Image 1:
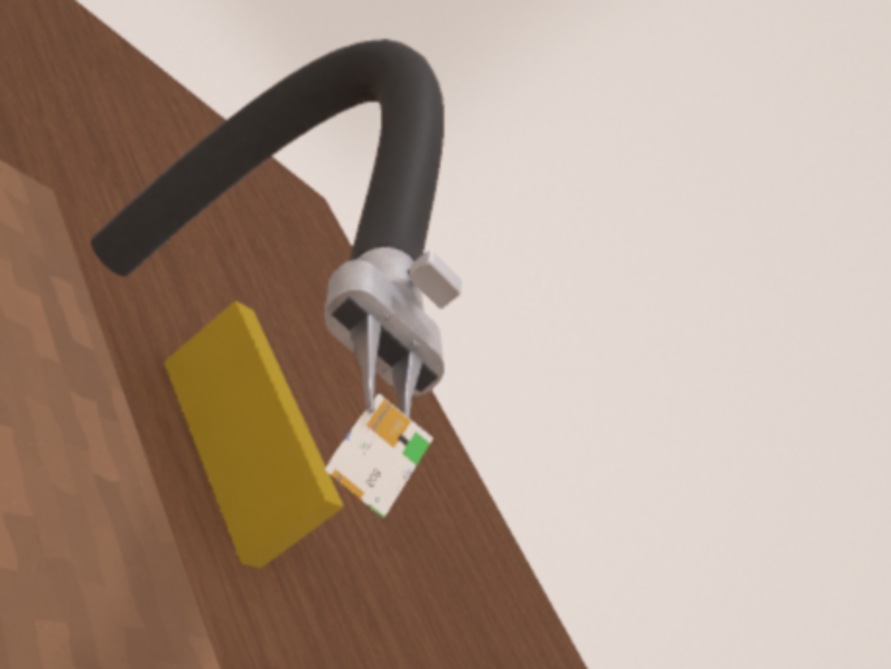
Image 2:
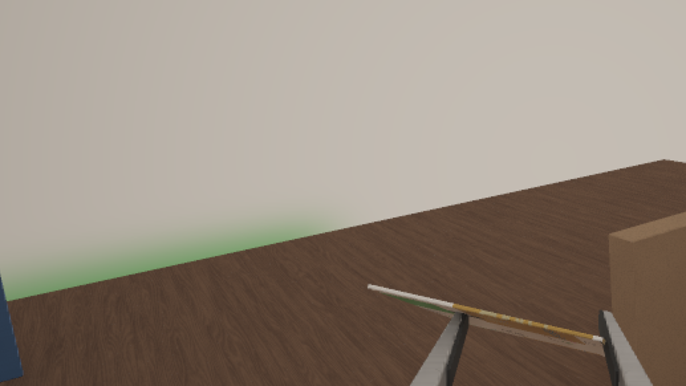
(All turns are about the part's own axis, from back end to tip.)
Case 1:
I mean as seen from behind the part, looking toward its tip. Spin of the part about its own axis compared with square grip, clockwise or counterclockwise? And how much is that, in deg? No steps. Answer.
clockwise, 13 deg
